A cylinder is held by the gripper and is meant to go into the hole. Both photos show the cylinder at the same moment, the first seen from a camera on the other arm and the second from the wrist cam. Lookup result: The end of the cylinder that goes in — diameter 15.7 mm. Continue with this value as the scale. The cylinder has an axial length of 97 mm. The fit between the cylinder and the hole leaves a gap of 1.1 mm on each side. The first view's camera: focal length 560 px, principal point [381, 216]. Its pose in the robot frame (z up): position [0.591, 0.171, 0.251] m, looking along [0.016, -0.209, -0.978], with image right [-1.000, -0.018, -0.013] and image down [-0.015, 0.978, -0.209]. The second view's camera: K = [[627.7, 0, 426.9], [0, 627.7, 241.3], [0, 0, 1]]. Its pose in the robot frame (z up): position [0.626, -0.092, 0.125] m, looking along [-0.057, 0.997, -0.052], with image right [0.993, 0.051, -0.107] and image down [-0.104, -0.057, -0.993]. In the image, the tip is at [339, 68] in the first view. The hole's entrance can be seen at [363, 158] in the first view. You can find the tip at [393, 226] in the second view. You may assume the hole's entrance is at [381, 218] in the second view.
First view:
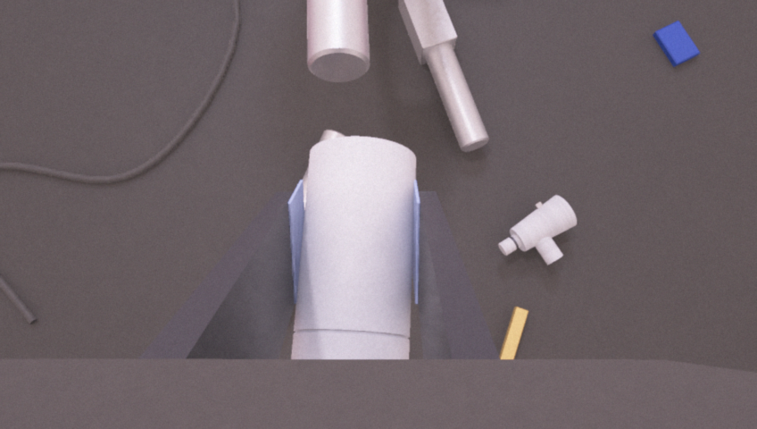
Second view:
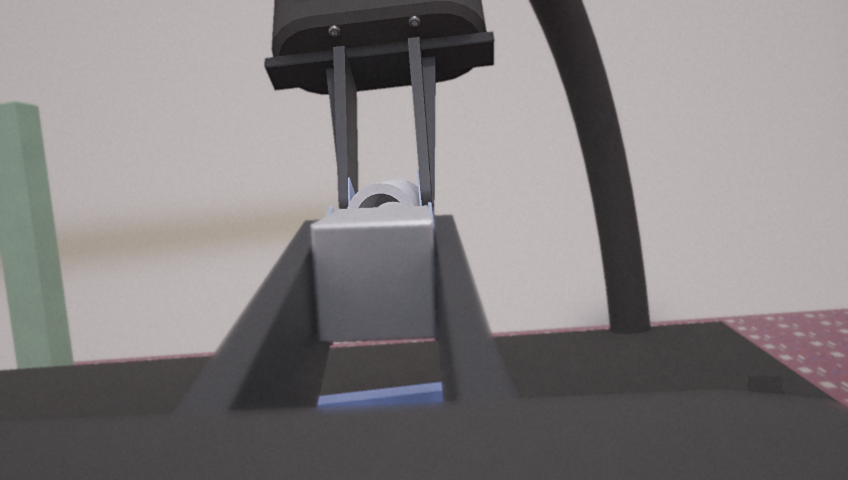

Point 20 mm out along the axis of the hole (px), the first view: [367, 82]
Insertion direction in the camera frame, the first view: [-0.05, 0.96, -0.27]
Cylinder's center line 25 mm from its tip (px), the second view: [390, 235]
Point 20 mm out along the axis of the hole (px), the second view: [371, 224]
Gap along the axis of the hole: 24.3 mm
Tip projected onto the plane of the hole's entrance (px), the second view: [402, 219]
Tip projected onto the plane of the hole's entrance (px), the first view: [331, 158]

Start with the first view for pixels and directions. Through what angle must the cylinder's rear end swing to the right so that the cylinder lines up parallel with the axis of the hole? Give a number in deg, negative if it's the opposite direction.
5.5

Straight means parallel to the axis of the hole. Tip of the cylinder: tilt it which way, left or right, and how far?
5.5° to the left

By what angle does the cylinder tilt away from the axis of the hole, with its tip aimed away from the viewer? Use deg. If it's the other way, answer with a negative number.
-0.9

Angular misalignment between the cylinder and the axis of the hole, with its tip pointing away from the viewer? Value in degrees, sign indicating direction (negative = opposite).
-0.9

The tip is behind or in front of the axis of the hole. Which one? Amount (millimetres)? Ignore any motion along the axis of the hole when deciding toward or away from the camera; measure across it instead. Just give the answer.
1.8 mm behind

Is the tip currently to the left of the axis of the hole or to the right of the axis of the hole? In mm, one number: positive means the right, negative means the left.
-7.4

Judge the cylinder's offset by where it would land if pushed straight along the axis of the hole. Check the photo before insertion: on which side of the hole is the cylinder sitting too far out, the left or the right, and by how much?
The left, 7.4 mm
